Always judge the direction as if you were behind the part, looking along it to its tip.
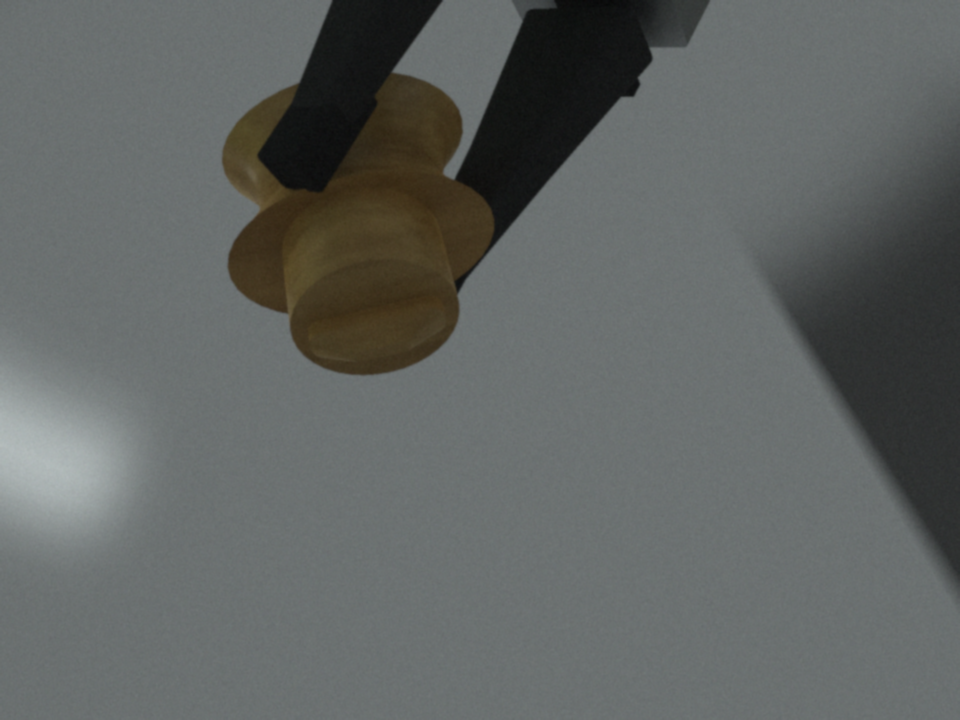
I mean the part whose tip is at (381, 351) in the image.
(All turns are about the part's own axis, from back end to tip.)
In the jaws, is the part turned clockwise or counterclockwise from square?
counterclockwise
